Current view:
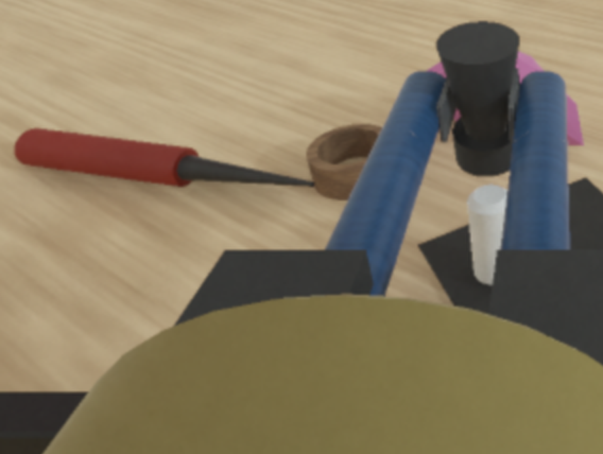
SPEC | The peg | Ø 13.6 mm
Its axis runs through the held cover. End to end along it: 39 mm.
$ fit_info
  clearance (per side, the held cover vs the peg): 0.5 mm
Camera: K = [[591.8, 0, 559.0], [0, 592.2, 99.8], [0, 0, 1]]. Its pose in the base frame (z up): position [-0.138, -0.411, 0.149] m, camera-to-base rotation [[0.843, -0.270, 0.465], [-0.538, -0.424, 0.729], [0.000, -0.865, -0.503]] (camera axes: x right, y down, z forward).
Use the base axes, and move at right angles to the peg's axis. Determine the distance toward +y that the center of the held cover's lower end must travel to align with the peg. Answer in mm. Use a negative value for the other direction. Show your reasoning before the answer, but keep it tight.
Move to the right ≈ -0.7 mm, along [0.91, -0.41, 0.00]
Move away from the viewer ≈ -4.4 mm, along [0.41, 0.91, 0.00]
y: -0.7 × -0.41 + -4.4 × 0.91 = -3.7 mm
=> -3.7

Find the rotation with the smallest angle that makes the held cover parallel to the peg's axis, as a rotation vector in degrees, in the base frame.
[-5, 3, 0]

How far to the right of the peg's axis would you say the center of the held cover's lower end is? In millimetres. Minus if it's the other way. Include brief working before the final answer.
Leading end at (488, 155), peg at (489, 194)
Gap along the axis ≈ 11.4 mm
Pushed straight on, it lands at (490, 185)
Its miss has a component of 2.2 px to the right
Scale that way ≈ 3.32 px/mm
Offset = 2.2 / 3.32 = 0.7 mm
=> 0.7

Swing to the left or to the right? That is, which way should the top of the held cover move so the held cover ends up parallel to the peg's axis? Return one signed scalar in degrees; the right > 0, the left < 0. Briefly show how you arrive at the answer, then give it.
Leading end at (488, 155)
30 mm back along its center line: (480, 70)
If it were straight, that would be at (482, 64)
The difference has a component of 1.6 px to the left
At about 3.74 px/mm, that's 1.6 / 3.74 = 0.4 mm
Its top leans asin(0.4 / 30) = 1° that way, so its leading end points to the right
=> 1

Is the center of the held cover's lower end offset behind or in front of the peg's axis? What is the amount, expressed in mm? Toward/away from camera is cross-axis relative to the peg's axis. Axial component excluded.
Behind, 4.4 mm

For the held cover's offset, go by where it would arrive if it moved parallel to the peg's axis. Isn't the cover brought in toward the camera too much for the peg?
No

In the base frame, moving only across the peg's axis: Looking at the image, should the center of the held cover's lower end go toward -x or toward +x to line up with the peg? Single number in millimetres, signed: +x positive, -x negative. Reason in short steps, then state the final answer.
Move to the right ≈ -0.7 mm, along [0.91, -0.41, 0.00]
Move away from the viewer ≈ -4.4 mm, along [0.41, 0.91, 0.00]
x: -0.7 × 0.91 + -4.4 × 0.41 = -2.4 mm
=> -2.4

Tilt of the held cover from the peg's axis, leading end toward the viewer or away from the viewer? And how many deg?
Away, 6 deg

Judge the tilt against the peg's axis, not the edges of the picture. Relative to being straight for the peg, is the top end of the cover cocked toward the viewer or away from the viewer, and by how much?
Toward the viewer, 6°

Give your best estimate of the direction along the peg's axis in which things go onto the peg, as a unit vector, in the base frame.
[0.00, 0.00, -1.00]

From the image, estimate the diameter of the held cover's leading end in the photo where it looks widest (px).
66 px

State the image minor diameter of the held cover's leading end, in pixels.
43 px

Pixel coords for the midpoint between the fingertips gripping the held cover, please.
(485, 85)

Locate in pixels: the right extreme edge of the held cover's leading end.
(521, 151)

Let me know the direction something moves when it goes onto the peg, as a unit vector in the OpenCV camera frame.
[0.00, 0.86, 0.50]

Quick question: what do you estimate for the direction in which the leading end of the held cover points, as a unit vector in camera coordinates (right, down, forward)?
[0.00, 0.80, 0.59]

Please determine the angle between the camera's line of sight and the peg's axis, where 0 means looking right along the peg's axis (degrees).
51 deg

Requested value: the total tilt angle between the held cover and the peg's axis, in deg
6 deg
